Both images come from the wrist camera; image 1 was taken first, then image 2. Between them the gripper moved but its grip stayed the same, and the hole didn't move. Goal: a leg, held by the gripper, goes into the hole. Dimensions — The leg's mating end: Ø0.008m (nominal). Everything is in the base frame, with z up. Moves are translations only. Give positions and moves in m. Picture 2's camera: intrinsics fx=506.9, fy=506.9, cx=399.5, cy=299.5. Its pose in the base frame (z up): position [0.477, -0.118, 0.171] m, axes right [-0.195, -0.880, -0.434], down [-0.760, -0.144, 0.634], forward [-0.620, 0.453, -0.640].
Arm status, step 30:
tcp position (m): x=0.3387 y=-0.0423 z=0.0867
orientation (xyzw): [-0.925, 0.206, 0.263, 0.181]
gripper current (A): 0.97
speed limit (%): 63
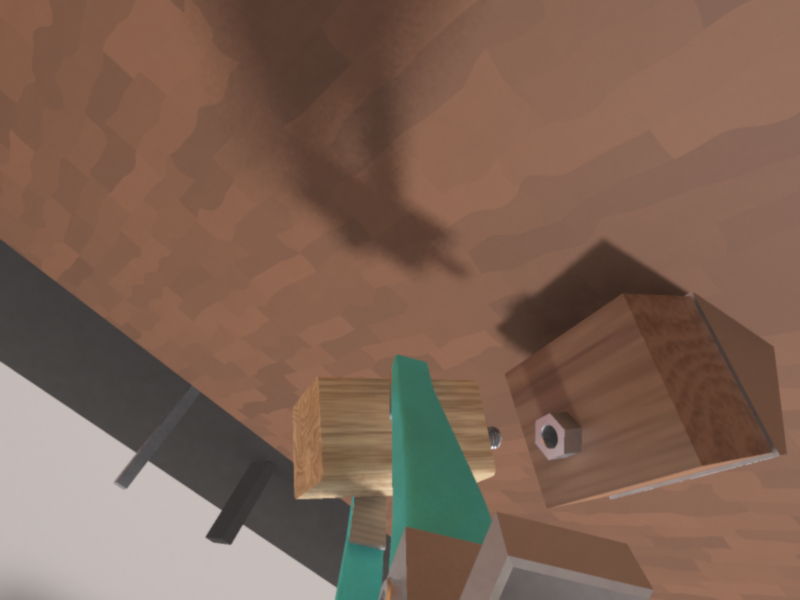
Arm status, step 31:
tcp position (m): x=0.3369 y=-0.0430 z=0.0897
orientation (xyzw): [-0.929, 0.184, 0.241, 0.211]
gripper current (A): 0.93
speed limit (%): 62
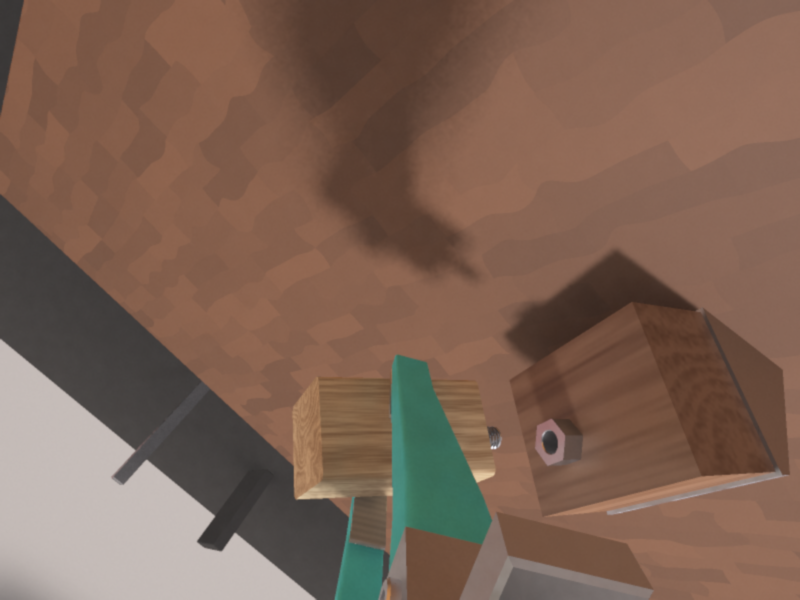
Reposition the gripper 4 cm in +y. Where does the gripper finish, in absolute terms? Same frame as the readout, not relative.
x=0.3369 y=-0.0030 z=0.0897
